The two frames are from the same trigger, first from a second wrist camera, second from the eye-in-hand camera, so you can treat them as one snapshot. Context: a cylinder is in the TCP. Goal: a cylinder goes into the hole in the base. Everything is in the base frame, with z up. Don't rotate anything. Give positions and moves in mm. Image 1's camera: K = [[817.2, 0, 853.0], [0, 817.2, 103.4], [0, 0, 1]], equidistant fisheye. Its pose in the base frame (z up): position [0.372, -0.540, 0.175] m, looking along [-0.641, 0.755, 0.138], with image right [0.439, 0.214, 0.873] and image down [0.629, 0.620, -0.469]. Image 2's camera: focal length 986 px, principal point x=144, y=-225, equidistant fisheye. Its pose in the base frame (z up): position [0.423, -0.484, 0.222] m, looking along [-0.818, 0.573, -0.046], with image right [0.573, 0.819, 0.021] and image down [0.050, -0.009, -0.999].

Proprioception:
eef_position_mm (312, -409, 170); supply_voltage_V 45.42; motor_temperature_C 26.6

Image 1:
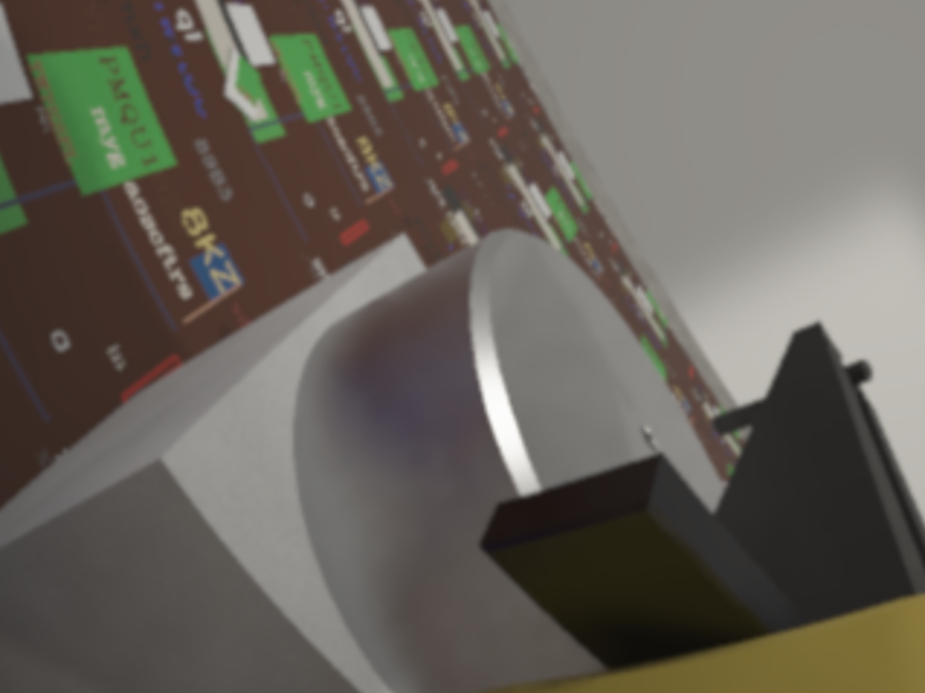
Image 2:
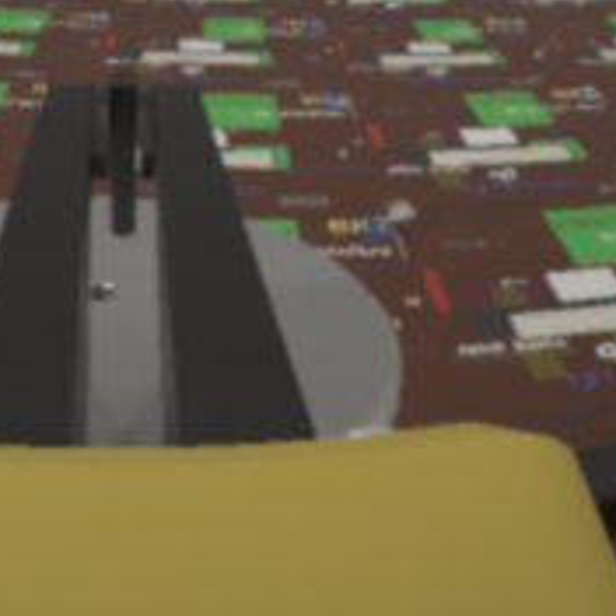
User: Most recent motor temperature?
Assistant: 26.6 C
